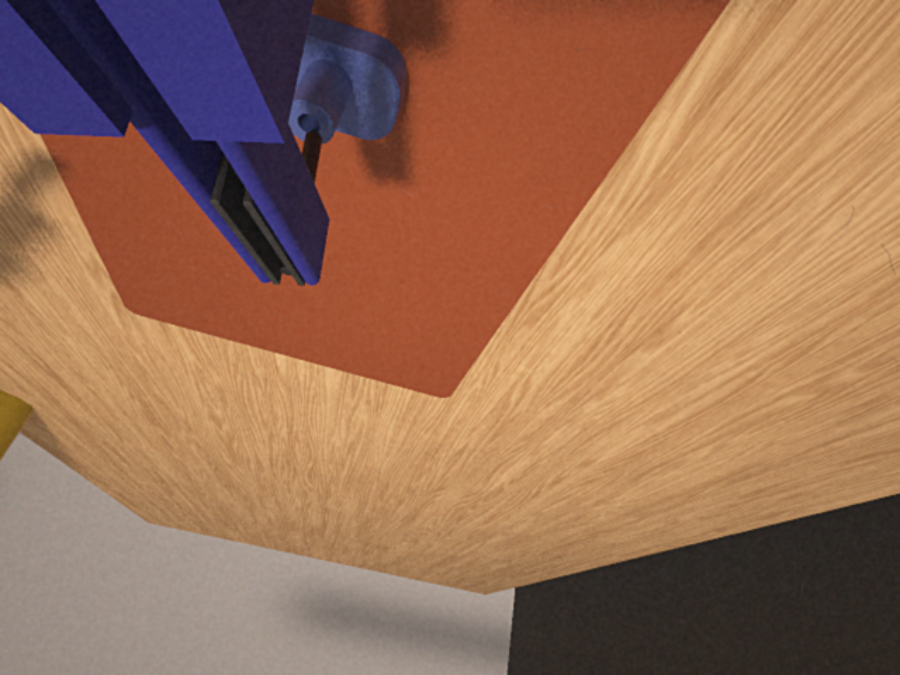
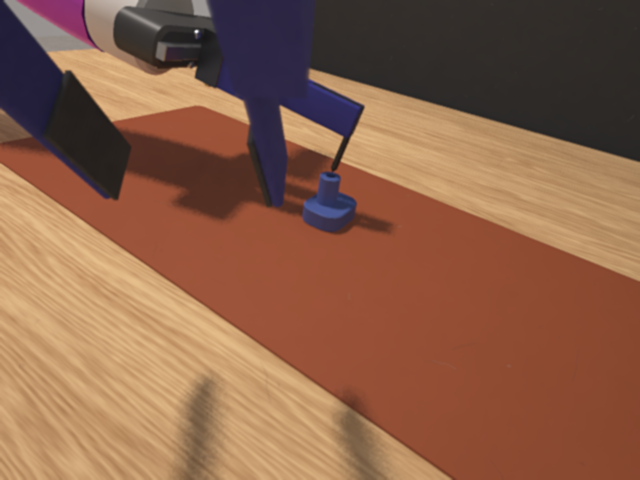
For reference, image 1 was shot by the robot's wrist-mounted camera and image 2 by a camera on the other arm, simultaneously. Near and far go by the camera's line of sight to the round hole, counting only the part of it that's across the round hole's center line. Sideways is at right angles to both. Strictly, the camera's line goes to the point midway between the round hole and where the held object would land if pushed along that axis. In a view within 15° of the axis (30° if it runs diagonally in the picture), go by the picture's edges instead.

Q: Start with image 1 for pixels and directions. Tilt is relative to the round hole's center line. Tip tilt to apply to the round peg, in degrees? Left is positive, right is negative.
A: -11.5°
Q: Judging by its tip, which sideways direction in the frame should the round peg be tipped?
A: Right
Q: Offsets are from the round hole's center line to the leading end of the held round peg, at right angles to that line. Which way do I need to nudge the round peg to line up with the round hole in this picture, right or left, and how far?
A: Left, 2 mm
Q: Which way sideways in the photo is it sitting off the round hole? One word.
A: right
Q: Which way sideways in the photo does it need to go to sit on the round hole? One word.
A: left
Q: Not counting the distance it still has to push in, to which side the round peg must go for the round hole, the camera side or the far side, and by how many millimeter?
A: To the far side, 1 mm.
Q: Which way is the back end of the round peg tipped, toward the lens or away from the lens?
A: Away from the lens
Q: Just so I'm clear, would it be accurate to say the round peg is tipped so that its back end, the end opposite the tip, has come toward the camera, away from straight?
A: No
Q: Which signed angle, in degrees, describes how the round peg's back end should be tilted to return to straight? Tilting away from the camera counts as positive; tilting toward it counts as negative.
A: -6.9°
